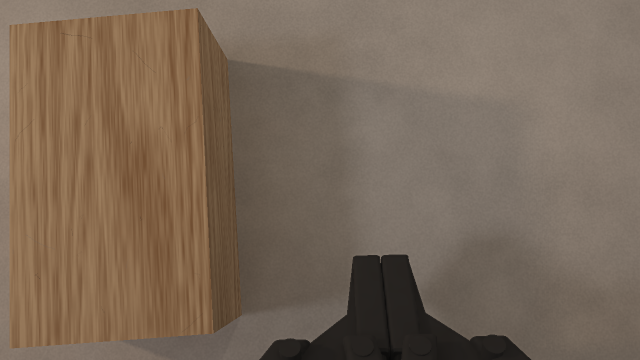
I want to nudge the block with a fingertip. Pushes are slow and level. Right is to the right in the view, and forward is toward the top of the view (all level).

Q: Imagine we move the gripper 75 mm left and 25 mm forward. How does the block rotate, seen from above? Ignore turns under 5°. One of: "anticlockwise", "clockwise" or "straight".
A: clockwise
